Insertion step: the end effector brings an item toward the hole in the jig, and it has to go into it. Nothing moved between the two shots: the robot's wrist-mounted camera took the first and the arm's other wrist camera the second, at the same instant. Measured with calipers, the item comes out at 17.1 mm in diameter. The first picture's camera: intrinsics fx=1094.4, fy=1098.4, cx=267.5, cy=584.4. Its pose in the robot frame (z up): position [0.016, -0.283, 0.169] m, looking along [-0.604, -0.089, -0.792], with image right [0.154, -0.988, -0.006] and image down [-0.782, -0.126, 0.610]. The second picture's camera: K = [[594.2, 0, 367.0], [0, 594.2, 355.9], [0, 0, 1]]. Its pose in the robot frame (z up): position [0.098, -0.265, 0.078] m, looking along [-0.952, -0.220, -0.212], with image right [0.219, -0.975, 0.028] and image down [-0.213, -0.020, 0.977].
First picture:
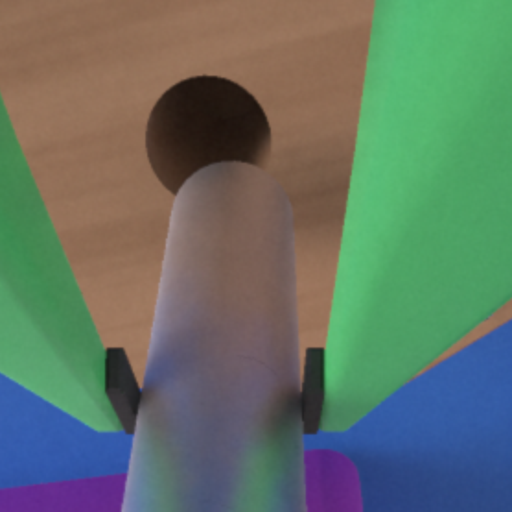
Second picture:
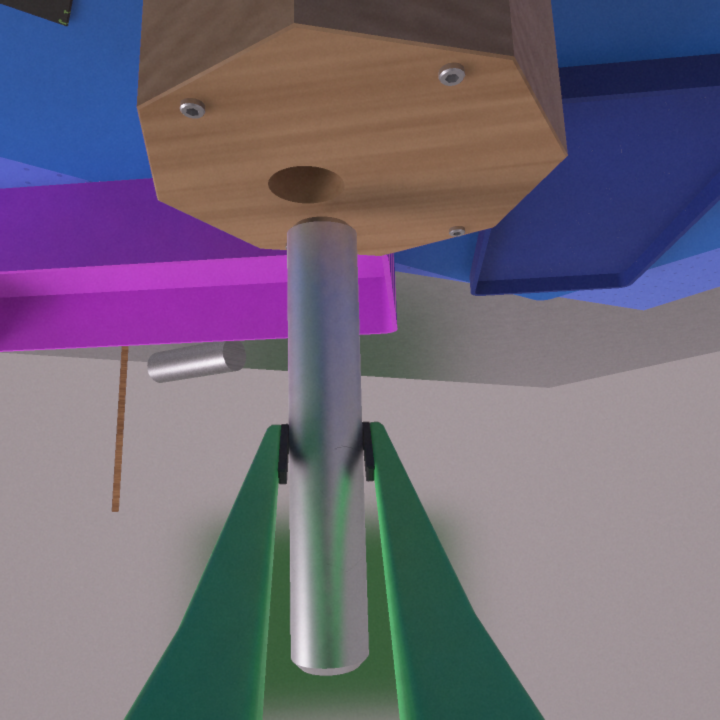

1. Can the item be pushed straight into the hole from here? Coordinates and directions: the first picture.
Not yet. Tilt the item's rear end 3° towards the camera, pivoting on its tip. Move the item 5 mm left and 8 mm towards the camera. Then slide it straight in.
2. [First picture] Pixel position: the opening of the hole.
[208, 143]
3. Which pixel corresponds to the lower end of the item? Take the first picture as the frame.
[232, 217]
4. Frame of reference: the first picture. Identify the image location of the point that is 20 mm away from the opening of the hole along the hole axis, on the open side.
[201, 189]
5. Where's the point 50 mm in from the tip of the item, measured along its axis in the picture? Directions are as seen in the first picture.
[221, 406]
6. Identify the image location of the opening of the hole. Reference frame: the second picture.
[306, 185]
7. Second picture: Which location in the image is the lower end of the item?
[321, 226]
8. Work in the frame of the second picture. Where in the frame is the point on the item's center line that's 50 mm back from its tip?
[325, 431]
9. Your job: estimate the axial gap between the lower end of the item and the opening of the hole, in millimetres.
7 mm
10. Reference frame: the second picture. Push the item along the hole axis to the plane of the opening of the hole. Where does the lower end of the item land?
[321, 202]
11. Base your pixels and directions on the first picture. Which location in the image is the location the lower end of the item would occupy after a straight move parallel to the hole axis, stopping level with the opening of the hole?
[234, 201]
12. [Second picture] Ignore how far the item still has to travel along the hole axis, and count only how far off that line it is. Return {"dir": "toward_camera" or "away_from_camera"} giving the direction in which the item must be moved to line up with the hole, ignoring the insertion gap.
{"dir": "toward_camera"}
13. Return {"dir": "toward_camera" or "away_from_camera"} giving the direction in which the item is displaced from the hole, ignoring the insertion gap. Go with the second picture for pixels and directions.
{"dir": "away_from_camera"}
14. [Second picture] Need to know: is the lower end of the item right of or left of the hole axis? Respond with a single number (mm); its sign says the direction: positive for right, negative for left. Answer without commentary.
4
